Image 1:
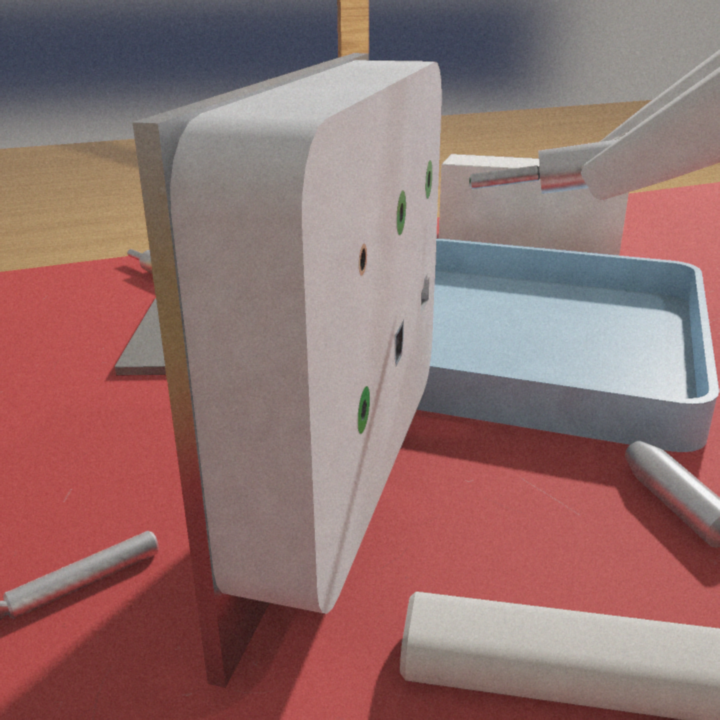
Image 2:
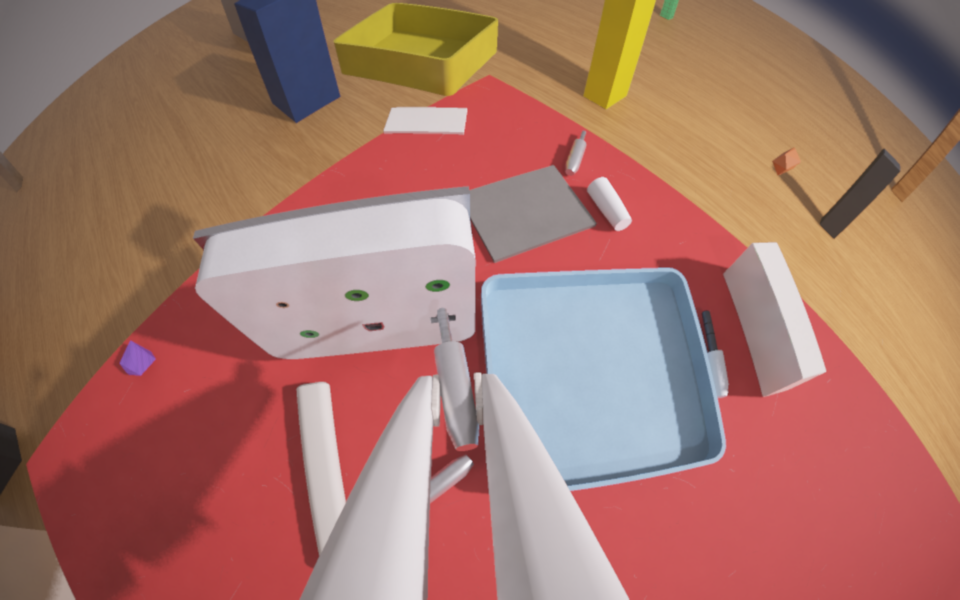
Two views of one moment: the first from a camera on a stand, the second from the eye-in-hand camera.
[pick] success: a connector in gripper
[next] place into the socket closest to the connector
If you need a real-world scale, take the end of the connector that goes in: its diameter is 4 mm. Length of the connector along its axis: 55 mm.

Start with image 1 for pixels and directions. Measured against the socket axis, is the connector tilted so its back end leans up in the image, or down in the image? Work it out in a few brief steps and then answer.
Tip at (469, 181)
20 mm back along its center line: (548, 171)
If it were straight, that would be at (547, 186)
The difference has a component of 14.9 px up in the image
At about 4.06 px/mm, that's 14.9 / 4.06 = 3.7 mm
Its back end leans asin(3.7 / 20) = 11° that way, so its tip points down in the image
=> Up
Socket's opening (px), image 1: (428, 179)
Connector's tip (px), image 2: (441, 309)
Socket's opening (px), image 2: (437, 285)
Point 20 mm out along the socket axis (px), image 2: (442, 331)
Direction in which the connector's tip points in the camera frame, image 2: [-0.19, -0.79, 0.58]
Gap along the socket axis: 10.7 mm
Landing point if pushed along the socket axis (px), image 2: (439, 285)
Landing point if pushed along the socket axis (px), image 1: (429, 179)

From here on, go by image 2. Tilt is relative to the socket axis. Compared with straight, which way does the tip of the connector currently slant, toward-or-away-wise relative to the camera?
Away from the camera

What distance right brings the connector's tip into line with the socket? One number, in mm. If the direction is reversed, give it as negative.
-0.6
